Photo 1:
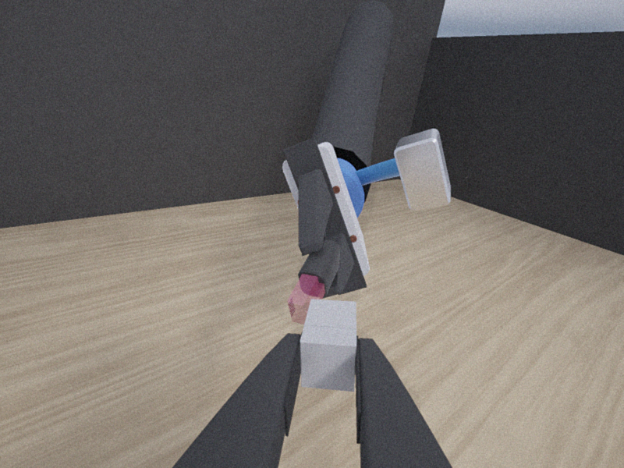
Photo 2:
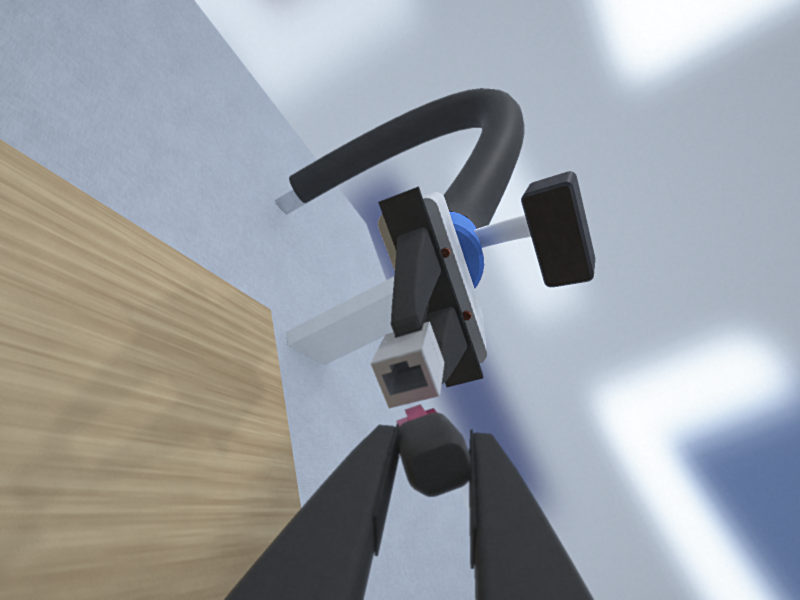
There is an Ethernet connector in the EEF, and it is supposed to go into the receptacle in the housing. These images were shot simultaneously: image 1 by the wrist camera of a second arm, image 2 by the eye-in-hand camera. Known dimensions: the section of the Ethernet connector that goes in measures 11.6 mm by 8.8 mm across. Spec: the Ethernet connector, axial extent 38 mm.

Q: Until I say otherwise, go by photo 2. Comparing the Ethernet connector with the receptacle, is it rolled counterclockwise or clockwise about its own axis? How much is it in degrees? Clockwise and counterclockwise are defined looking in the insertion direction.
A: clockwise, 1.7°

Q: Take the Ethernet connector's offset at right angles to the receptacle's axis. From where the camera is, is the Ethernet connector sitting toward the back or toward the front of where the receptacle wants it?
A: back

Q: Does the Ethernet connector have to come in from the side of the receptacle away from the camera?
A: Yes
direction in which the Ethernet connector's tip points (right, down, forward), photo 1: [-0.36, 0.60, -0.71]

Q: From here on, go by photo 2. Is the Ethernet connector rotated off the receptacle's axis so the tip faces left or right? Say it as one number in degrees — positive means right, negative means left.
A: -8.5
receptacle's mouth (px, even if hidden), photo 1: [333, 319]
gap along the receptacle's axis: 2.7 mm

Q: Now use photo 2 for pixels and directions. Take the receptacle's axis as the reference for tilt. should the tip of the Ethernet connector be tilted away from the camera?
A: no

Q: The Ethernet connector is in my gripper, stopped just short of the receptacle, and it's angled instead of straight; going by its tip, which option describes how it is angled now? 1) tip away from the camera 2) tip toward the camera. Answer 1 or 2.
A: 1
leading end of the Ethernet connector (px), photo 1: [297, 313]
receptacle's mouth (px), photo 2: [404, 380]
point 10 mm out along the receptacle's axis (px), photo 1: [334, 305]
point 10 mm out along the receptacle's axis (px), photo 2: [399, 397]
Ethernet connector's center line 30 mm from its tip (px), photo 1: [324, 261]
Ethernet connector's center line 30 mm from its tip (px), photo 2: [435, 457]
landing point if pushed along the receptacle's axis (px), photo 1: [296, 318]
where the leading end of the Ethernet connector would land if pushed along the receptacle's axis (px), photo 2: [419, 419]
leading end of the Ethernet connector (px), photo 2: [418, 424]

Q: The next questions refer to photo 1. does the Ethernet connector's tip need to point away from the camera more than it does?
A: no

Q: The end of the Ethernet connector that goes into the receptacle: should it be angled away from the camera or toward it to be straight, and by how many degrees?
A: Toward the camera, 22.2°
